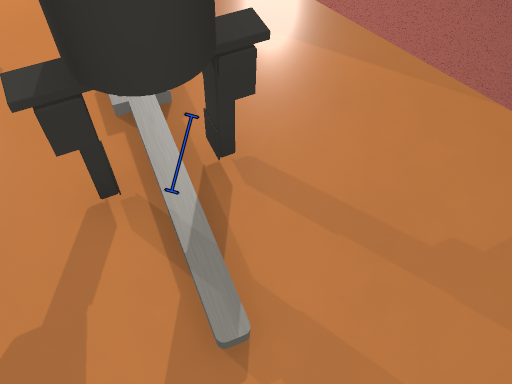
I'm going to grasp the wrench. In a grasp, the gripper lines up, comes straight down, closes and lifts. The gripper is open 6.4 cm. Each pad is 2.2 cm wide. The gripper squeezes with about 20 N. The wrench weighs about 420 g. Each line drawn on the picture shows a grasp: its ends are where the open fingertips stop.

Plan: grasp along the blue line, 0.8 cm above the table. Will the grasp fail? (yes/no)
yes
